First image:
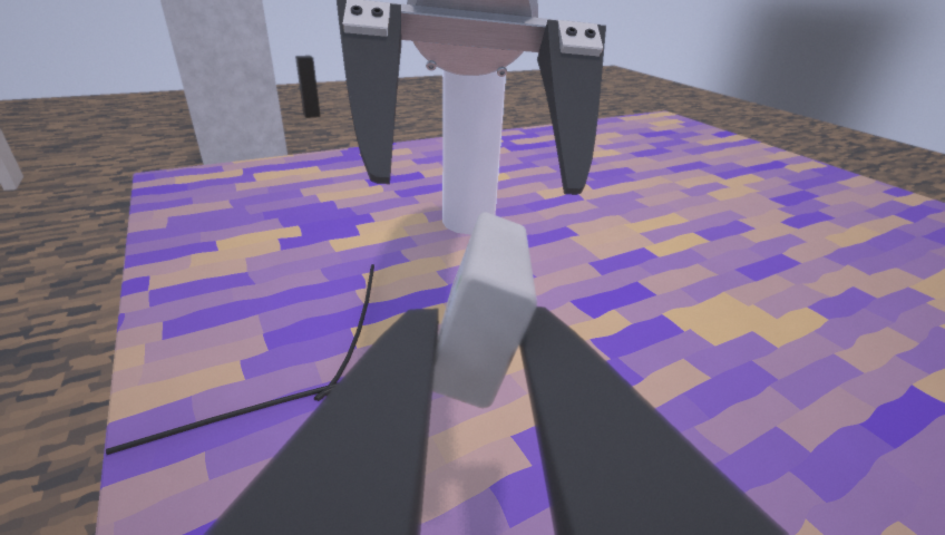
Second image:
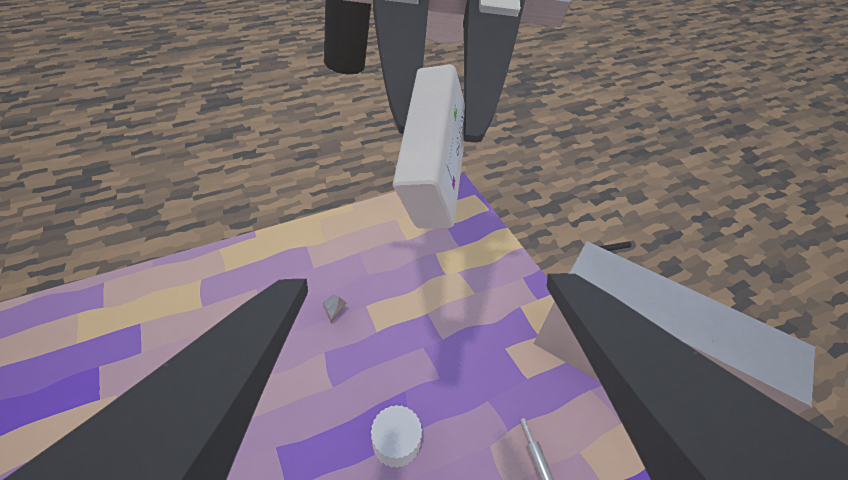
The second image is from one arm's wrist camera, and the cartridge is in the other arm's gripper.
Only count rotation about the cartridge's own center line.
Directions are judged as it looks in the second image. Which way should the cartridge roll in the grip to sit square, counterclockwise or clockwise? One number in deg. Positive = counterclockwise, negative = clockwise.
-21

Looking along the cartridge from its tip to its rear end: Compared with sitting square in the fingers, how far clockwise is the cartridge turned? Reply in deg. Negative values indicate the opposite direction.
-21

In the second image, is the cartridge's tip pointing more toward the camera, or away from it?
Toward

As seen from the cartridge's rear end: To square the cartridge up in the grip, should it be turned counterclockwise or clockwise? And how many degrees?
Counterclockwise, 21 deg

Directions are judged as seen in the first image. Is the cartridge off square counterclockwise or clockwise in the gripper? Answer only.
Clockwise
